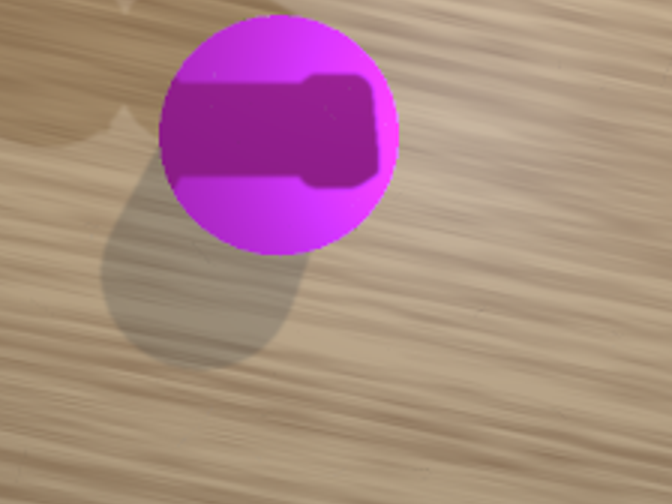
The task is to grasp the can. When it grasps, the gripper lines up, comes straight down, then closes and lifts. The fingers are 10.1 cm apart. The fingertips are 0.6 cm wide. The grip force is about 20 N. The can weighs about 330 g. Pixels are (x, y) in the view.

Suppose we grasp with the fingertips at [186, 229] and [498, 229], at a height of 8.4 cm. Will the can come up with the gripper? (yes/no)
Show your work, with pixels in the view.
Way in: clear.
The fingers overlap it by 3.8 cm from their tips.
They only catch its edge, so the first finger pushes it aside.
Answer: no
